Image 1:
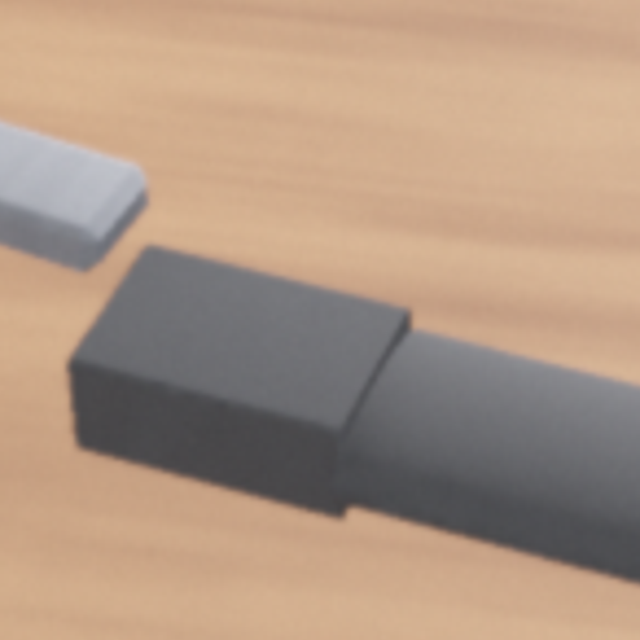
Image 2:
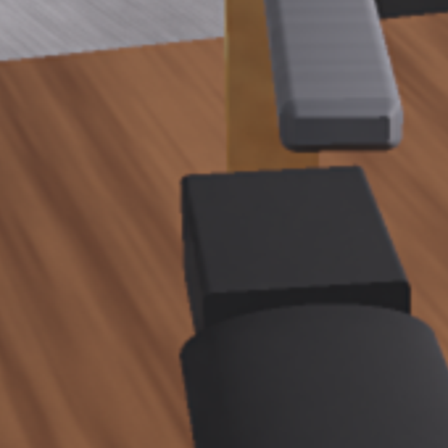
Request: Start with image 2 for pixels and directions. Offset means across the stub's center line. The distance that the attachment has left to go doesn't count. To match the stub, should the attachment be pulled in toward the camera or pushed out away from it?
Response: Pulled in

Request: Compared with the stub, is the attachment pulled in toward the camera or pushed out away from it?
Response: Pushed out

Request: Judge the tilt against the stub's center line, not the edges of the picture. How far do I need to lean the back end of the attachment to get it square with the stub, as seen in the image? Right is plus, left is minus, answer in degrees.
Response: -4°

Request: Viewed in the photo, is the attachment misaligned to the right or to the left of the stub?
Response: Left

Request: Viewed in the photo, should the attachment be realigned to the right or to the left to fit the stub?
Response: Right

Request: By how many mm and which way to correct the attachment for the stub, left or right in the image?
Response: 5 mm right
